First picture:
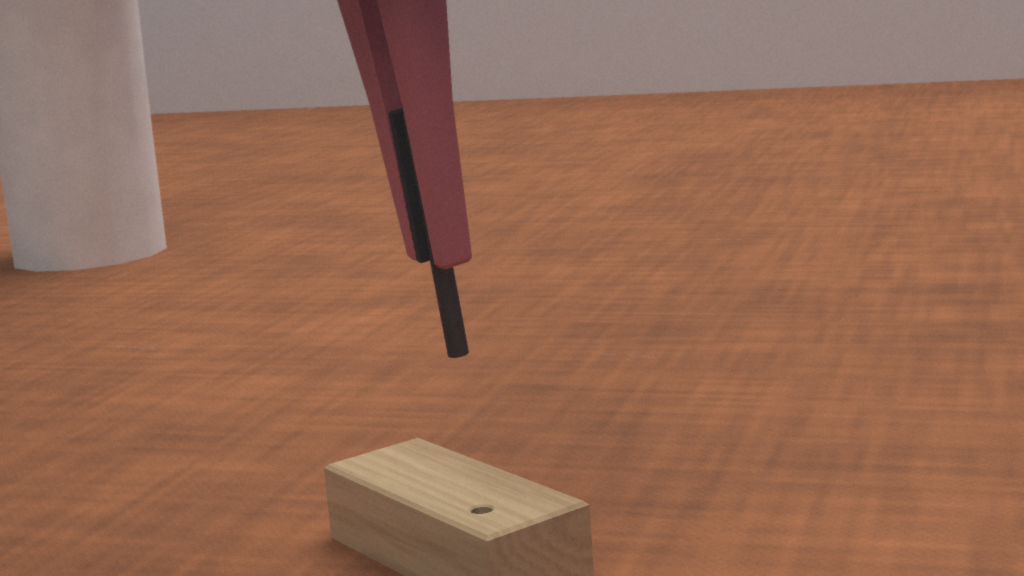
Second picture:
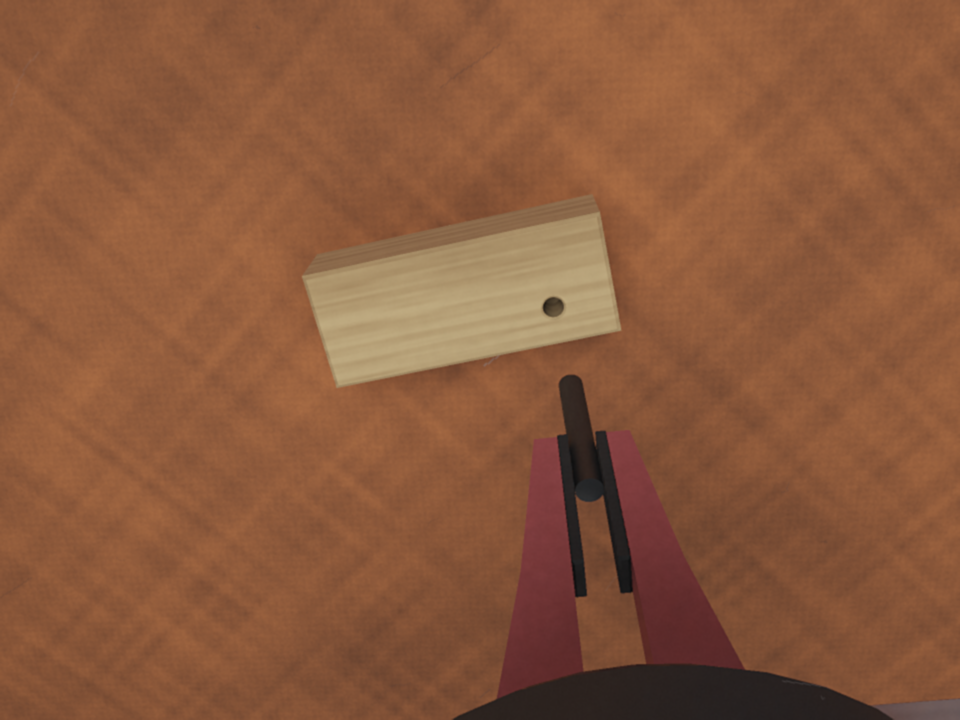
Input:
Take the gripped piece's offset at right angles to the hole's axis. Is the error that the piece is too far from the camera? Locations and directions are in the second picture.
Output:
Yes
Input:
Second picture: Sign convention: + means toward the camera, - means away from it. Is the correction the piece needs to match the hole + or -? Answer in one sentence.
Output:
The correction is +.
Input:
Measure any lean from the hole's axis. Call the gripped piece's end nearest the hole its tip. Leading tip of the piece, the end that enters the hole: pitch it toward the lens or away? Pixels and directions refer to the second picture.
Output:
Away
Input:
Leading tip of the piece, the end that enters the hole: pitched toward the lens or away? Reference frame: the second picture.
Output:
Toward the lens
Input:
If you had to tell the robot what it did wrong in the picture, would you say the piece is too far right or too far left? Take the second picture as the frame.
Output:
I'd say it's too far right.
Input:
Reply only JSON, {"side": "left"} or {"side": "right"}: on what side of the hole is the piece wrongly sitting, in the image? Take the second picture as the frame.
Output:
{"side": "right"}
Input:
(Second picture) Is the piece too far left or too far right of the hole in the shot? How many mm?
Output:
Right, 0.9 mm
